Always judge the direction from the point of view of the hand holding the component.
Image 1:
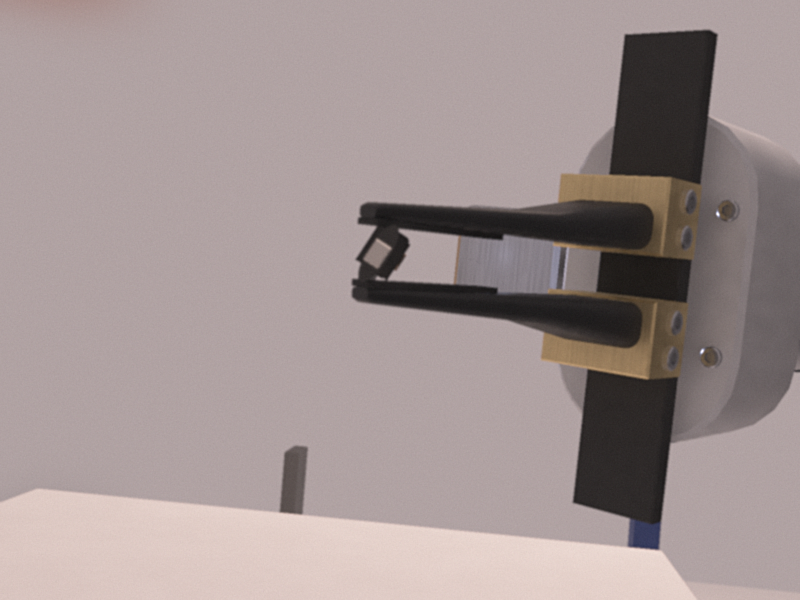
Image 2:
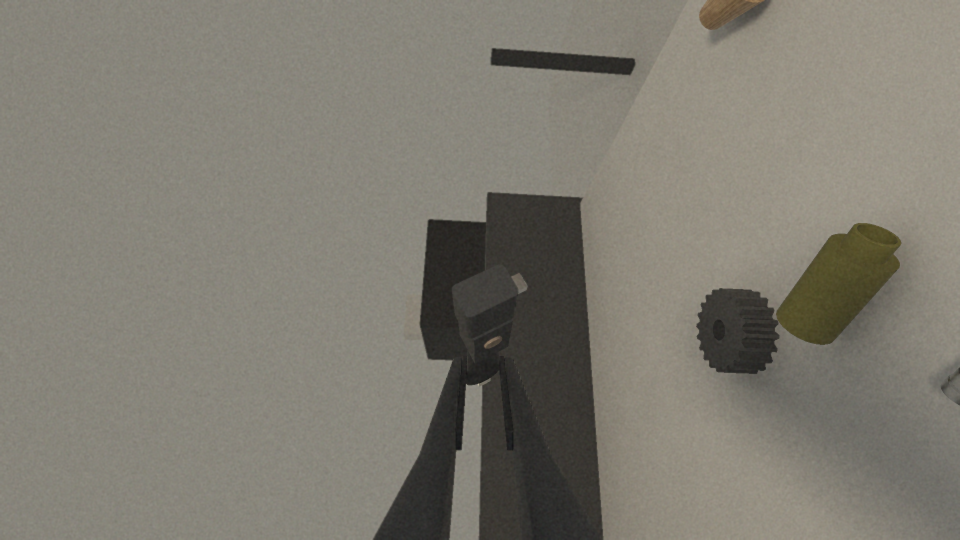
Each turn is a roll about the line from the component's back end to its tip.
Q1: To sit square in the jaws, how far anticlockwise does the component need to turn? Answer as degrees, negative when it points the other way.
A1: -28
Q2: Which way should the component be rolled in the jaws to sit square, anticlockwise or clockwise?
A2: Clockwise
